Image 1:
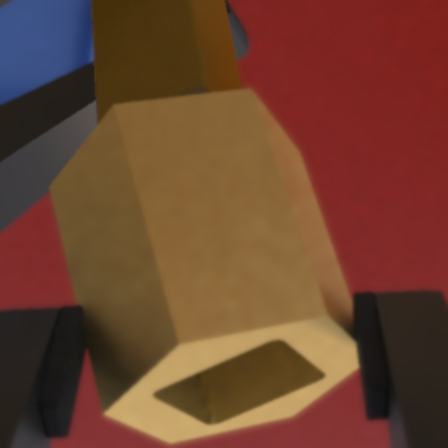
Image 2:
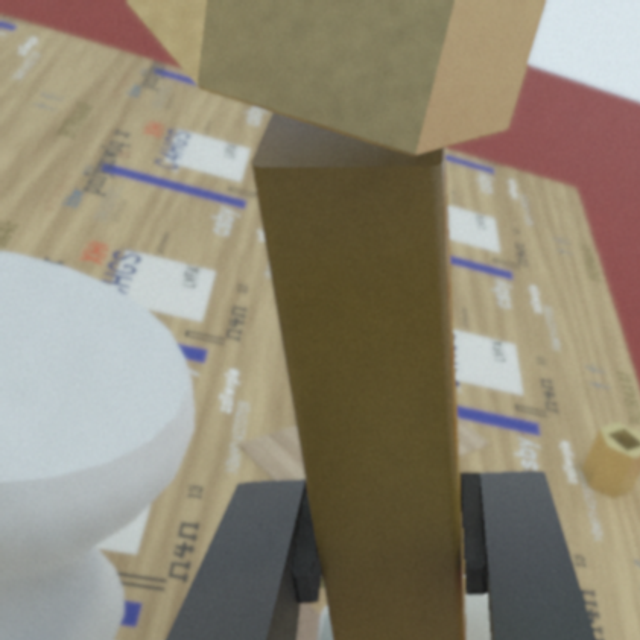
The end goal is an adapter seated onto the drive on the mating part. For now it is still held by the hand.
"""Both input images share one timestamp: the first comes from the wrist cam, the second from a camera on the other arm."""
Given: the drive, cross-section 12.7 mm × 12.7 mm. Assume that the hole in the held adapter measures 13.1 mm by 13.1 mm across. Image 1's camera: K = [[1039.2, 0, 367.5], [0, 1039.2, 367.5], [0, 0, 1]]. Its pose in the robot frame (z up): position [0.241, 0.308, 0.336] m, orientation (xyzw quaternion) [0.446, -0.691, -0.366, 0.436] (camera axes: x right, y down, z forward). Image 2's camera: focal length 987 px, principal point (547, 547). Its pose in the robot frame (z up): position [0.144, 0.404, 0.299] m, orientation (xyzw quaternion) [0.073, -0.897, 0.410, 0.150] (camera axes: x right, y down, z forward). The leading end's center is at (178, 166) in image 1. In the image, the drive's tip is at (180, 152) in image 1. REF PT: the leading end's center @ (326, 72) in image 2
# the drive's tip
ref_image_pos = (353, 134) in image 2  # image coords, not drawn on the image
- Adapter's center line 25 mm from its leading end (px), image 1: (242, 383)
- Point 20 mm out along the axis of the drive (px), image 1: (197, 287)
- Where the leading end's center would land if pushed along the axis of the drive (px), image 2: (333, 133)
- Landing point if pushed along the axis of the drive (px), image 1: (175, 141)
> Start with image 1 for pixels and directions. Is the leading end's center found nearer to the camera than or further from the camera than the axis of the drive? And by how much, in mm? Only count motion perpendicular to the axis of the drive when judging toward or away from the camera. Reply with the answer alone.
Nearer, 1.4 mm
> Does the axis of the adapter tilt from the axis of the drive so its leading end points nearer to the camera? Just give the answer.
Yes
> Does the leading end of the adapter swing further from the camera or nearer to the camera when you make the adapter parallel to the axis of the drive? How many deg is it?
Further, 16.1°
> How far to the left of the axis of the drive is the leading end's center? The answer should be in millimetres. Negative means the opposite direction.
+0.3
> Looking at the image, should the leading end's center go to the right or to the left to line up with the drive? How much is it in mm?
Right, 0.3 mm
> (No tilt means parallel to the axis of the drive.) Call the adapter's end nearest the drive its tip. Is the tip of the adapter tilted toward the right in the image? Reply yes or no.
no
